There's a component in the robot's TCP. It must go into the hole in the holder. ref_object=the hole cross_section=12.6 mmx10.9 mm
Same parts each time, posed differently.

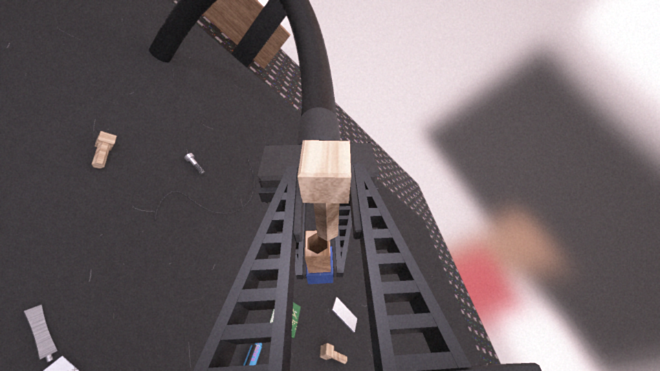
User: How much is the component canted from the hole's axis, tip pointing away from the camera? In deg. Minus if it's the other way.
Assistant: -0.1

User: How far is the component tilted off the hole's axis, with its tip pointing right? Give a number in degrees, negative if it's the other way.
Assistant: 0.0

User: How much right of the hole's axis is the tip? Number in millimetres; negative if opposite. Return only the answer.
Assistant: 5.9

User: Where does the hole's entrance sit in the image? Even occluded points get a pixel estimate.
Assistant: (317, 242)

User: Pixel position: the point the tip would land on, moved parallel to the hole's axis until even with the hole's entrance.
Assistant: (328, 238)

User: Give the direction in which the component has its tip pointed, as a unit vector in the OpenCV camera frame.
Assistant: [-0.02, 0.63, 0.78]

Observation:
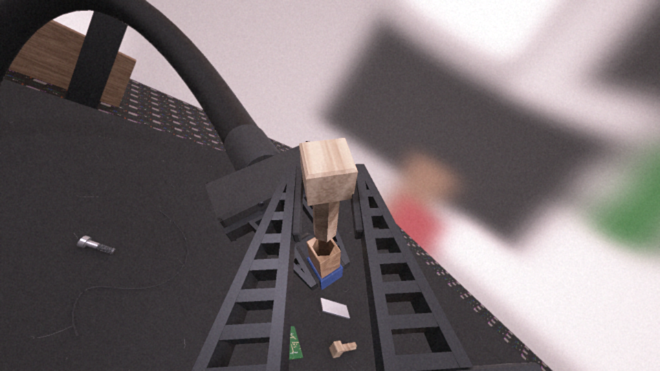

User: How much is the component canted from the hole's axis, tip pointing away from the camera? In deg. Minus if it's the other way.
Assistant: -1.2

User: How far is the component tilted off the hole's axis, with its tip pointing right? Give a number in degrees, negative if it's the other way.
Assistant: -2.4

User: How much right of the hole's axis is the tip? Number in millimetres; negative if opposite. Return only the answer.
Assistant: 1.2

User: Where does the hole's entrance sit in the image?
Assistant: (323, 246)

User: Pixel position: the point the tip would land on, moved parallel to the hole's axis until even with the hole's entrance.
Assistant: (325, 243)

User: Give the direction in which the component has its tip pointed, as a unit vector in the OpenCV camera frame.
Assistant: [-0.06, 0.64, 0.76]

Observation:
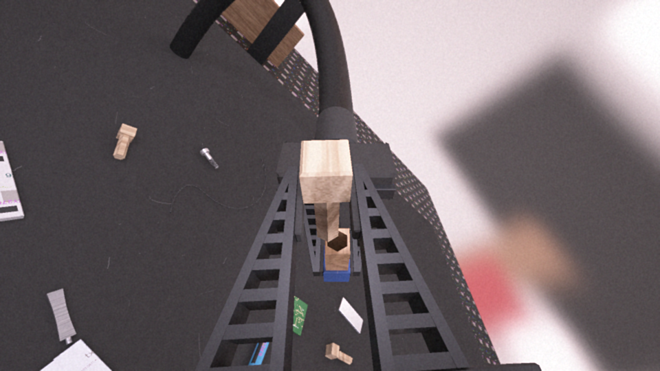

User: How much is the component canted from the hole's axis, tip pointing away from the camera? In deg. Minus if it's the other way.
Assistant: -0.9

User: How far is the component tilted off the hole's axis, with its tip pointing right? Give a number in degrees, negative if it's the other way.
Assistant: 0.0

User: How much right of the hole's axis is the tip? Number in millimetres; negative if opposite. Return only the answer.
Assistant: -5.1

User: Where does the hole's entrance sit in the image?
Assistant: (337, 240)

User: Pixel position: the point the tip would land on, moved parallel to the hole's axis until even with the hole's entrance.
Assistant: (327, 238)

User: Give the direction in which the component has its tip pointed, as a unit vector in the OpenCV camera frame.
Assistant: [-0.02, 0.64, 0.77]

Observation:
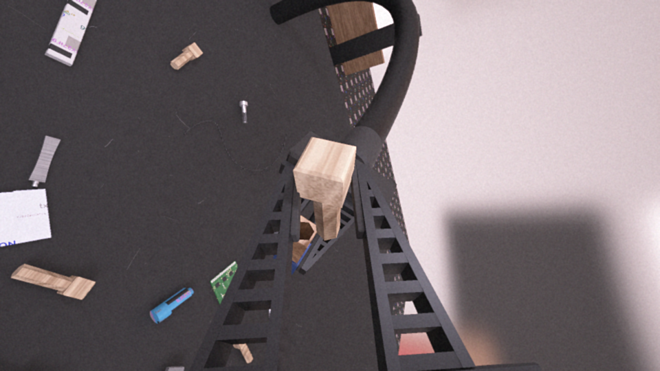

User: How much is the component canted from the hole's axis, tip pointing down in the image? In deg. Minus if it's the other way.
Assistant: 0.3

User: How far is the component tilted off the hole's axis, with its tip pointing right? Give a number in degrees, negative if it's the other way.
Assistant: 18.8

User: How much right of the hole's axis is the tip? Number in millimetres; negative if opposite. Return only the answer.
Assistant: 9.8

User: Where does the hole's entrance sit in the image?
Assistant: (303, 230)

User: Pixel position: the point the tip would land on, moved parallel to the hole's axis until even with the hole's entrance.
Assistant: (319, 241)

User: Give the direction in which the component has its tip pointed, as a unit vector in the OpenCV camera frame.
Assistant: [-0.02, 0.62, 0.78]

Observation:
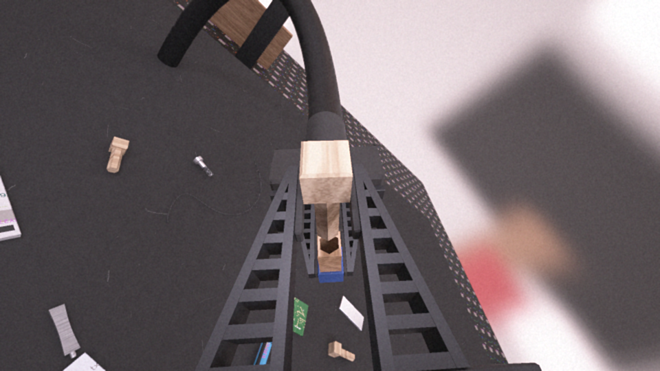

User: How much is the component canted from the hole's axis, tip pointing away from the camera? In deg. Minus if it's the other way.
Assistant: 0.0

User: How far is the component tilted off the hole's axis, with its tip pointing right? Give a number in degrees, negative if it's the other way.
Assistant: -1.1

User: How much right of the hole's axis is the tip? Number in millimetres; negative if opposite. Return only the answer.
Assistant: -0.2

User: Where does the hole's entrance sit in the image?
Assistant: (329, 243)

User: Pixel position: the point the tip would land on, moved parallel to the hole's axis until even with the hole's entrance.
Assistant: (328, 243)

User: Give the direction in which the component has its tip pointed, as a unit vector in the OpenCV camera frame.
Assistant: [-0.02, 0.62, 0.78]

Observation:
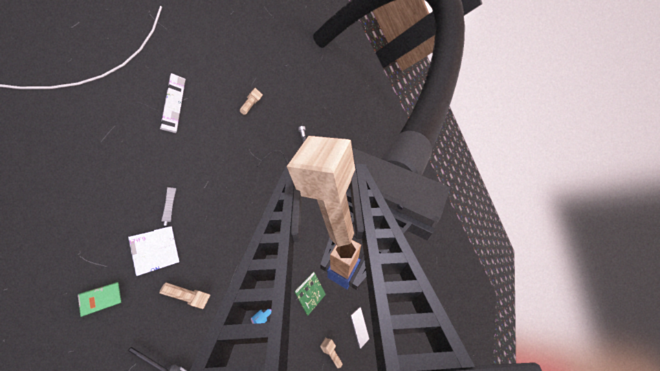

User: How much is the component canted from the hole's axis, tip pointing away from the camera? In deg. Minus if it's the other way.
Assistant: -5.5

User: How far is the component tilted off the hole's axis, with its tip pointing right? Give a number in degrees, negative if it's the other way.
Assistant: 10.7

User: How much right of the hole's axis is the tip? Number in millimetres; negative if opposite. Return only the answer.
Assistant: -2.7

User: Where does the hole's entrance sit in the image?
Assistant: (345, 249)

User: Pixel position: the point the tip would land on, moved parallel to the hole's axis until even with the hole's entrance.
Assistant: (340, 257)

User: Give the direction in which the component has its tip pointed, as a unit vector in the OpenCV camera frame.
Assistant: [0.16, 0.70, 0.70]

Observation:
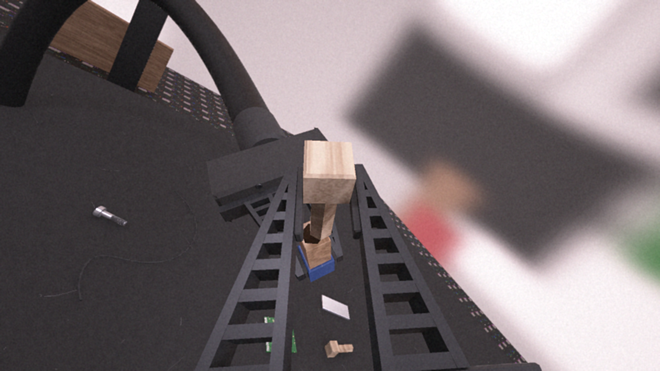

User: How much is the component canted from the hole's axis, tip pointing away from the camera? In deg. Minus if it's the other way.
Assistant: 1.3

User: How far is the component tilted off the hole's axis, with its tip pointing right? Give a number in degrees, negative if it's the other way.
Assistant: -5.3

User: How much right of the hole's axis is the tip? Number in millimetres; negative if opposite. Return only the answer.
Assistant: 4.1

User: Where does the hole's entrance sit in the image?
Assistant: (312, 233)

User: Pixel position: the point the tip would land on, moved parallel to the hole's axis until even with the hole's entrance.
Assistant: (320, 229)

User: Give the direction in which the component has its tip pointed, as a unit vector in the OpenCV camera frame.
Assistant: [-0.11, 0.61, 0.78]

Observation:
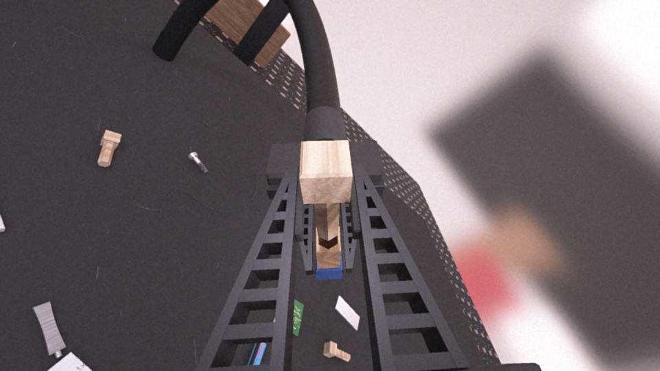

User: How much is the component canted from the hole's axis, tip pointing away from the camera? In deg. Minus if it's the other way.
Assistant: 0.0

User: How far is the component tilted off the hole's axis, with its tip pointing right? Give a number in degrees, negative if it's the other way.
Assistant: 0.0

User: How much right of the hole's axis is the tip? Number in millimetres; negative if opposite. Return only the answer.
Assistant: 0.0

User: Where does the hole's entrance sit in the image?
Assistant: (328, 238)

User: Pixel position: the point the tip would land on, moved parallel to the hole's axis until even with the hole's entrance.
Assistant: (328, 238)

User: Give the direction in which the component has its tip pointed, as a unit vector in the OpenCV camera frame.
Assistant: [-0.02, 0.62, 0.78]
